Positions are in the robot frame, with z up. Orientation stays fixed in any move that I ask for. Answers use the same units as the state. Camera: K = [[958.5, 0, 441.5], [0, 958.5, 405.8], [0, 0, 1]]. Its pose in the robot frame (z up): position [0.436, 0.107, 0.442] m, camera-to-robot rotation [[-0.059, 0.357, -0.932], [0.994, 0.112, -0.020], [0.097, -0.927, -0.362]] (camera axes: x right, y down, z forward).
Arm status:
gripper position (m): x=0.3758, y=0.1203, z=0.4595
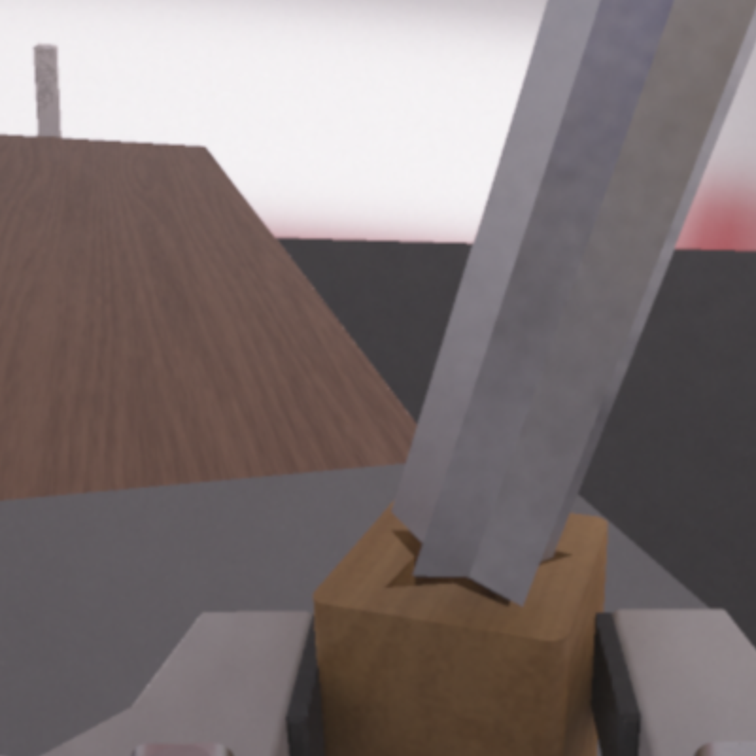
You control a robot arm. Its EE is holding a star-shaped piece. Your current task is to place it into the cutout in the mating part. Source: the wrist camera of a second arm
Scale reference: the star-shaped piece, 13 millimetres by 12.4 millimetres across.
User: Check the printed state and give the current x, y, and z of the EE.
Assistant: x=0.3758, y=0.1203, z=0.4595
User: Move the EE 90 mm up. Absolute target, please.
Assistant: x=0.3758, y=0.1203, z=0.5495
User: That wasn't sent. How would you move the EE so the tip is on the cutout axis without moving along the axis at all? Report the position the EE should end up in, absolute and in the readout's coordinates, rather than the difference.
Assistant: x=0.3689, y=0.1201, z=0.4593
